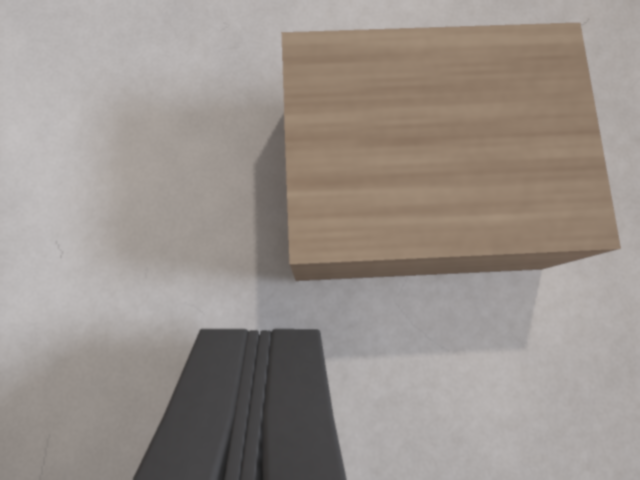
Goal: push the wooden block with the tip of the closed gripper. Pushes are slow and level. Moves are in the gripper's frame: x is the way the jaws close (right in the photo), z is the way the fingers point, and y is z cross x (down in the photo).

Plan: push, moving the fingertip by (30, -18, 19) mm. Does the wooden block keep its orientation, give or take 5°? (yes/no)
yes
